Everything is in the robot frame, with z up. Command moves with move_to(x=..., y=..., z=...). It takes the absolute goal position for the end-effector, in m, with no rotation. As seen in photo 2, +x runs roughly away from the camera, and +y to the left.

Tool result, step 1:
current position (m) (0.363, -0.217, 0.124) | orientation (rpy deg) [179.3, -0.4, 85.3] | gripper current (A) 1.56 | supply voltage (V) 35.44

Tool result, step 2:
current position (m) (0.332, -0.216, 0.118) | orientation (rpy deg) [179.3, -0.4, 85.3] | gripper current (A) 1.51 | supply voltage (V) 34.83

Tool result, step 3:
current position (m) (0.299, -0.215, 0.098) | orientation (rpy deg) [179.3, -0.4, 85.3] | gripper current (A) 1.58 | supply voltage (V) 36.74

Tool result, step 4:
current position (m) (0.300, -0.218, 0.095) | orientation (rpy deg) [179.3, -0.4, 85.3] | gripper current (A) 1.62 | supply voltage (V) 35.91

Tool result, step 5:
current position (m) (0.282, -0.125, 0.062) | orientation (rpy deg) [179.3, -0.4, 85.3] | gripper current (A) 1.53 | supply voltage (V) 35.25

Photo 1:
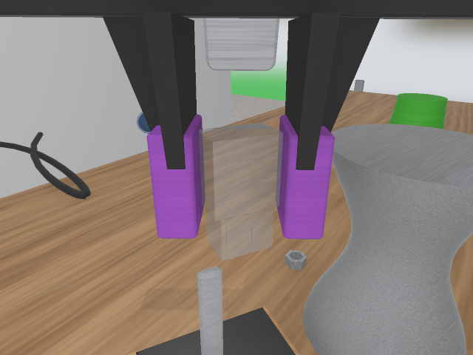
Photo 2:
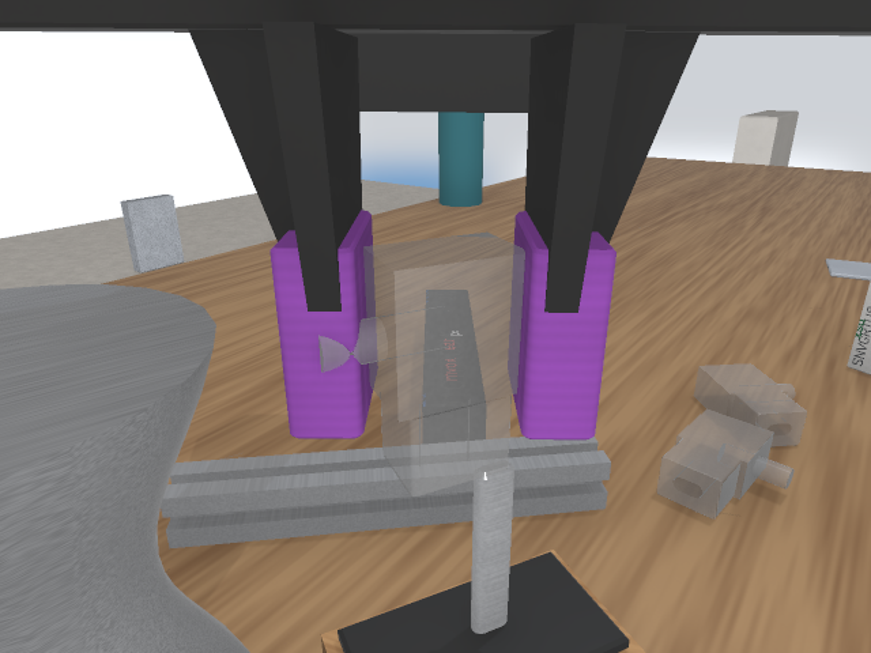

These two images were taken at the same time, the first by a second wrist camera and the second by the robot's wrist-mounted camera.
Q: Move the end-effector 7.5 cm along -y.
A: move_to(x=0.282, y=-0.200, z=0.062)
